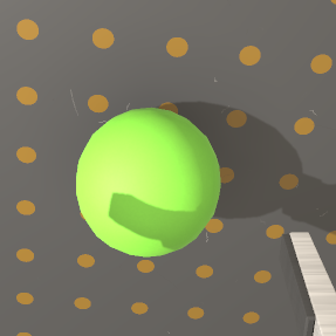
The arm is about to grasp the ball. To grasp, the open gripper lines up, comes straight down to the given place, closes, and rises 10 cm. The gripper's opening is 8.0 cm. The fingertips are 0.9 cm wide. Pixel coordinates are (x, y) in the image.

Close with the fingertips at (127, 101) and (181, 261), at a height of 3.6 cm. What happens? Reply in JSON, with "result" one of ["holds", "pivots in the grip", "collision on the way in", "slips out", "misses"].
{"result": "holds"}
